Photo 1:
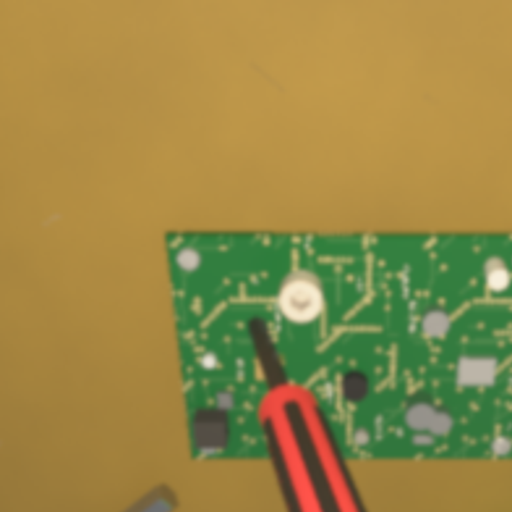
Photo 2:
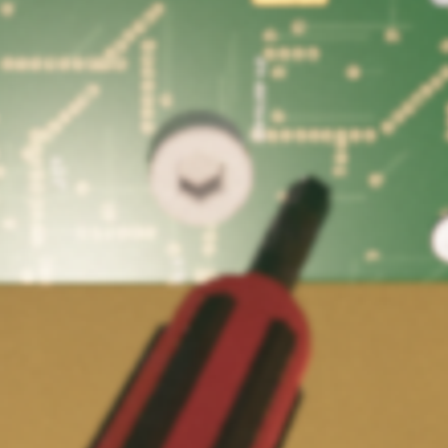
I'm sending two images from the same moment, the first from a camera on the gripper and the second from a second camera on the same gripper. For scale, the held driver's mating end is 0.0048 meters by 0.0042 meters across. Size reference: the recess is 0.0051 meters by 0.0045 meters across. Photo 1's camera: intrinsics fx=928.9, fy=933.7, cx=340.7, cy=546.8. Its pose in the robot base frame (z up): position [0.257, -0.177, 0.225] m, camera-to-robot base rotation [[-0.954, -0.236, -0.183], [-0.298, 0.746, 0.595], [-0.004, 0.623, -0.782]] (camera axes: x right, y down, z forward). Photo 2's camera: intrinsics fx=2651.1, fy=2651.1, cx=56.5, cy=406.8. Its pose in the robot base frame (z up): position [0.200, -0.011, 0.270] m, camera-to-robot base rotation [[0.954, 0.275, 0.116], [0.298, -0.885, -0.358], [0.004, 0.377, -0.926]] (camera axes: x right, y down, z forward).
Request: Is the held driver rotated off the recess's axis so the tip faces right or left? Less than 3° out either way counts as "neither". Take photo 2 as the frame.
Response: right
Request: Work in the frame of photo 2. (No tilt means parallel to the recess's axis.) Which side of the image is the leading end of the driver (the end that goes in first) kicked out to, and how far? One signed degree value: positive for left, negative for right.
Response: -13°
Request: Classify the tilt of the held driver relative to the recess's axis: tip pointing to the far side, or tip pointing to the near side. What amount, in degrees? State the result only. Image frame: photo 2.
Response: 4° to the far side
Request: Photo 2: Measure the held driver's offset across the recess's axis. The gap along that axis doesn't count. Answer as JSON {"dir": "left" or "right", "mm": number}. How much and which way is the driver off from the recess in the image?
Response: {"dir": "right", "mm": 10.2}
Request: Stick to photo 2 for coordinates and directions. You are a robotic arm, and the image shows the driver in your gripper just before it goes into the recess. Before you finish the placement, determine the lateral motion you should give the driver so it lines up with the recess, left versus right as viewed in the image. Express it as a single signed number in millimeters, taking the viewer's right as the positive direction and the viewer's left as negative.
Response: -10.2 mm
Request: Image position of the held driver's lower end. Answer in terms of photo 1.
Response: [256, 324]
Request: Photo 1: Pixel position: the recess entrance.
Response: [300, 302]
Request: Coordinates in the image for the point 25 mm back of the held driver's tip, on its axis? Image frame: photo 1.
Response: [274, 373]
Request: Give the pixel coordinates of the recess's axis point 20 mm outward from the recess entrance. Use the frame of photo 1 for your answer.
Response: [297, 339]
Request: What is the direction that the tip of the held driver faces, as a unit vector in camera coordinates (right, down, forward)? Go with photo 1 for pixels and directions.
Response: [-0.23, -0.61, 0.76]
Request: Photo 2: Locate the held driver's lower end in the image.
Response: [311, 196]
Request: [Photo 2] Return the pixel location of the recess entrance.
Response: [201, 177]
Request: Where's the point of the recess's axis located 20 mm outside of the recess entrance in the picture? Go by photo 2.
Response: [212, 239]
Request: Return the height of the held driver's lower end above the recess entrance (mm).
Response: 9.9
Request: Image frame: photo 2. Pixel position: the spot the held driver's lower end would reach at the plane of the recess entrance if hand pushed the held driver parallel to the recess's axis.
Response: [302, 166]
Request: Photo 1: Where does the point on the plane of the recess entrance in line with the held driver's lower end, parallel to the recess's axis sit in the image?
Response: [259, 306]
